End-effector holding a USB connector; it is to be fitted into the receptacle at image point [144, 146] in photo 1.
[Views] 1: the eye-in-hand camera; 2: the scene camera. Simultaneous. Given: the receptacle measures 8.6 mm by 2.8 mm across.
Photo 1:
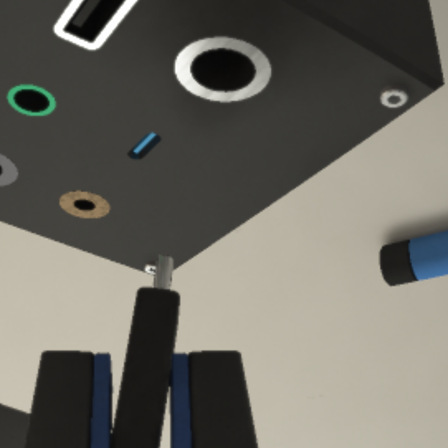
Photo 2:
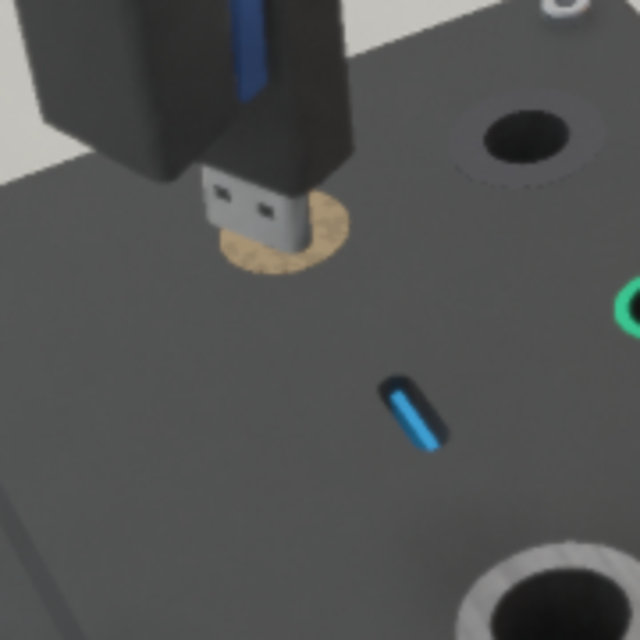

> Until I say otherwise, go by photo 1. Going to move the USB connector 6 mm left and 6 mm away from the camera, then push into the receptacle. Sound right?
No. That move goes the wrong way. Tilt the USB connector's back end 2 degrees right, pivoting on its leading end. Roll it 29 degrees clockwise, as seen from its back end. Move the USB connector 6 mm left and 6 mm toward the camera. Then guide it straight in.

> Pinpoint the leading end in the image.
(165, 266)

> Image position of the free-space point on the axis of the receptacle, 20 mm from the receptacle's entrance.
(129, 254)

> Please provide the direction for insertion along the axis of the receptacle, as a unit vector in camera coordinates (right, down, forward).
[0.11, -0.85, 0.51]

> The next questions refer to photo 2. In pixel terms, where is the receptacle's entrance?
(413, 412)

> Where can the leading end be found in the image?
(260, 230)

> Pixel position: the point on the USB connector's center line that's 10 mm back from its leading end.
(247, 112)

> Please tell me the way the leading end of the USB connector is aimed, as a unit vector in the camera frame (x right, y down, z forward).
[-0.03, 0.86, 0.51]

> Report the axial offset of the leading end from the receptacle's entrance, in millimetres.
18 mm

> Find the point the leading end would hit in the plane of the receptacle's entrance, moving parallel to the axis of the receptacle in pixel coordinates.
(292, 429)

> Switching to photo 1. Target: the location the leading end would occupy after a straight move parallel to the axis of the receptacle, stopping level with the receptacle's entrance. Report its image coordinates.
(175, 171)
